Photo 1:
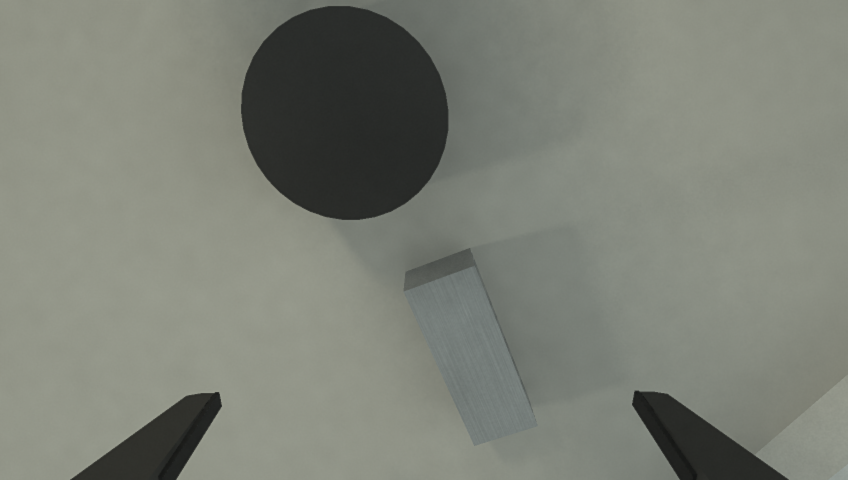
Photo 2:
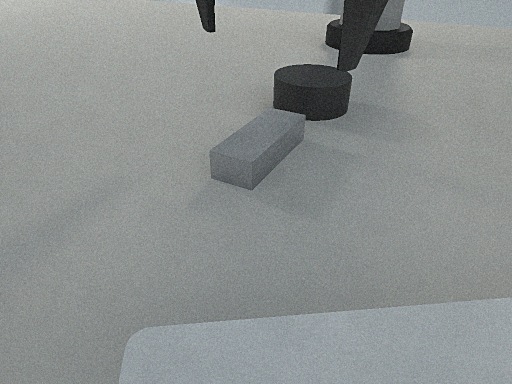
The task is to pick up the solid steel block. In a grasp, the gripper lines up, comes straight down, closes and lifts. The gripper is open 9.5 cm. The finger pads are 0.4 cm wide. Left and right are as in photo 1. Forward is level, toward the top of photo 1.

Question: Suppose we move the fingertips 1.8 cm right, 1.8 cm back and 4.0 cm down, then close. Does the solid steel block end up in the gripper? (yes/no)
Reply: yes
